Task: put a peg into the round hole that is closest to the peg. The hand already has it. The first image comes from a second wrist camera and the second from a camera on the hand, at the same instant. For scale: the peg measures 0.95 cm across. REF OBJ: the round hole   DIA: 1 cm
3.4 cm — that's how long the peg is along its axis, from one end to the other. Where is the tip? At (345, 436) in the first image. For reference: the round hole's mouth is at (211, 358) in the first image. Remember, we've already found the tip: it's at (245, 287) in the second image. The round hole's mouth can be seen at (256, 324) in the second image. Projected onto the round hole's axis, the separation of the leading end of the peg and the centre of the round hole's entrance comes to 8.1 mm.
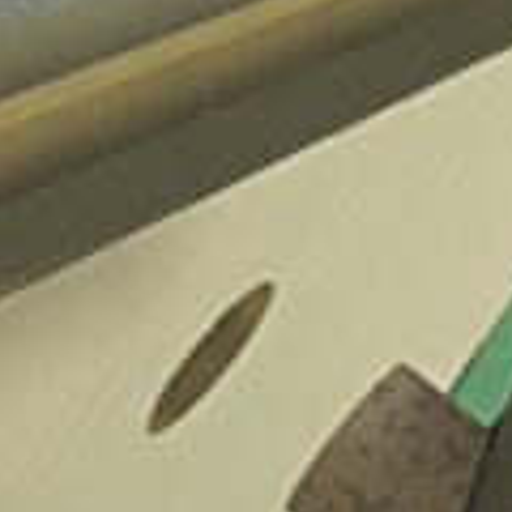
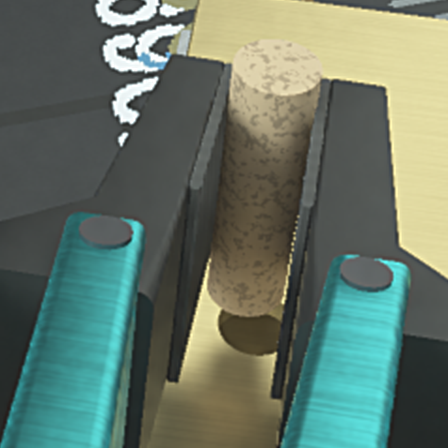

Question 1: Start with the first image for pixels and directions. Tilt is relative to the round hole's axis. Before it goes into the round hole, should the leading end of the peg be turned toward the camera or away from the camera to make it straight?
away
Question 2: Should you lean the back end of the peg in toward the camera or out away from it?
toward
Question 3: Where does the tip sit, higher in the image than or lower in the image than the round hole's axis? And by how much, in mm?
Higher, 1.2 mm
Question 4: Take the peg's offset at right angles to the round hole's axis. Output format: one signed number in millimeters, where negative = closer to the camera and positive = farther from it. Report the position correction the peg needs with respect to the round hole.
1.9
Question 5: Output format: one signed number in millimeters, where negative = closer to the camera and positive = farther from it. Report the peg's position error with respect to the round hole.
-1.9
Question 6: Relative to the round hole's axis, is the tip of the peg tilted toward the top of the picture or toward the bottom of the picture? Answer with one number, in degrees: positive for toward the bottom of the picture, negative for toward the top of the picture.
0.7
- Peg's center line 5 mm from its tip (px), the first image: (423, 498)
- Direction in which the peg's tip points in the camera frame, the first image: [-0.78, -0.62, 0.02]
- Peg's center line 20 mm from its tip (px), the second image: (263, 166)
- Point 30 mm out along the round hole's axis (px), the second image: (281, 155)
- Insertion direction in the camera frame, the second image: [-0.09, 0.71, 0.70]
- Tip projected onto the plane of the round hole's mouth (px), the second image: (240, 328)
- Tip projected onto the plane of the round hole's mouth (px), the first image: (220, 334)
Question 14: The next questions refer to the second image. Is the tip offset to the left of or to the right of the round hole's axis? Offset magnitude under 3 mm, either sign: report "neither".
neither
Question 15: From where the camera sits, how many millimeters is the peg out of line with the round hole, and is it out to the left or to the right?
2.0 mm, to the left
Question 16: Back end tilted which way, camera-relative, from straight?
Away from the camera.
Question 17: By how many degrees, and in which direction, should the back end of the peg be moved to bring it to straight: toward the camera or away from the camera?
2.3°, toward the camera
